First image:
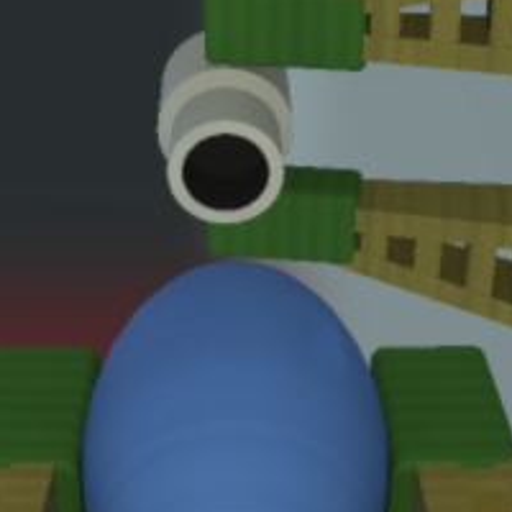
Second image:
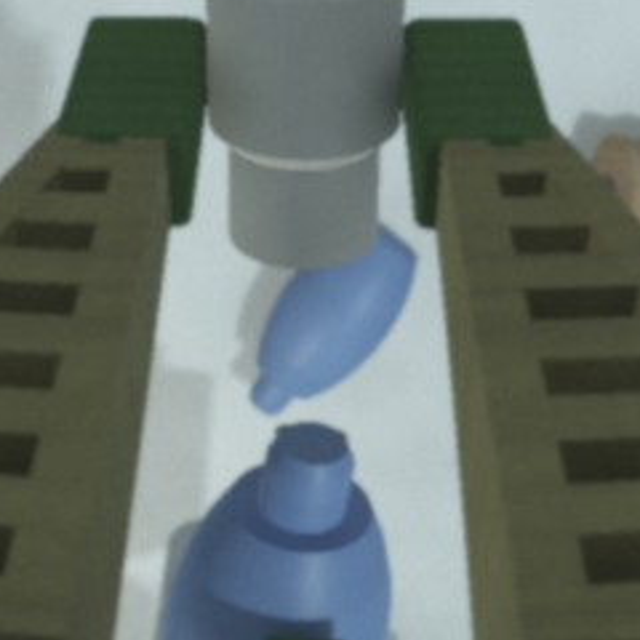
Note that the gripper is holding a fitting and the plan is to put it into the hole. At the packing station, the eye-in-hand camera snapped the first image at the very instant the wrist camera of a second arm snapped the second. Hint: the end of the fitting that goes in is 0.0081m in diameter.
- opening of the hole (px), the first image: [225, 173]
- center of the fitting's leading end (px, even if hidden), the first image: [235, 294]
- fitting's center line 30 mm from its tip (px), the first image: [235, 483]
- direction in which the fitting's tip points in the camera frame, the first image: [0.06, -0.41, 0.91]
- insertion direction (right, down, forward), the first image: [0.05, -0.52, 0.85]
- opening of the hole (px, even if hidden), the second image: [302, 232]
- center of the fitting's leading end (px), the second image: [313, 442]
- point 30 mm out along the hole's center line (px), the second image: [297, 509]
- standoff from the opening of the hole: 21.1 mm
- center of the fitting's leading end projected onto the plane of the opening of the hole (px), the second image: [318, 237]
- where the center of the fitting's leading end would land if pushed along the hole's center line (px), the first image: [234, 183]
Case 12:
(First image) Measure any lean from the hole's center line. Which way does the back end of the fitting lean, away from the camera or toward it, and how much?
Toward the camera, 7 degrees.
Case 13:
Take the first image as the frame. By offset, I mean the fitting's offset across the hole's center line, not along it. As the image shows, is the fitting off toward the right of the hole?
Yes
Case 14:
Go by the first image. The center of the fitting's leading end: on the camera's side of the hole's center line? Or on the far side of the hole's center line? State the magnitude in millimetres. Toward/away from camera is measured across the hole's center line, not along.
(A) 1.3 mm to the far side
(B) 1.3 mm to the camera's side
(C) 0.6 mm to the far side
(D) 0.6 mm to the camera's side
A
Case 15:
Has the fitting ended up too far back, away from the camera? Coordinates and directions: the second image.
No
